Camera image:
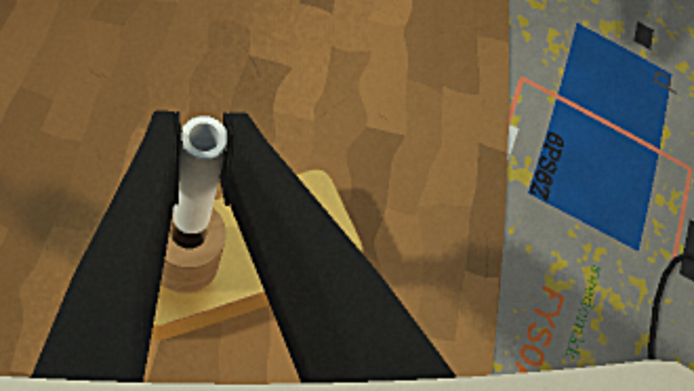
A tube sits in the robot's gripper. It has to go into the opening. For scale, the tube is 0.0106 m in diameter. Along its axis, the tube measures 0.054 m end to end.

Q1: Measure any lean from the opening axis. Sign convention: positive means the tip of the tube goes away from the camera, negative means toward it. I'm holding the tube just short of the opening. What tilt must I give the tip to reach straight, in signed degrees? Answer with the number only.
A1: -5.3
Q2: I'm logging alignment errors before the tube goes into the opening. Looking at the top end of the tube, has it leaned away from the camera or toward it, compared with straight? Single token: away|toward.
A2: toward
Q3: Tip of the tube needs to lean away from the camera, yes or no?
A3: No
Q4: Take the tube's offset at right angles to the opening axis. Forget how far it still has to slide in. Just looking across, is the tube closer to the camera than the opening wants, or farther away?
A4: closer
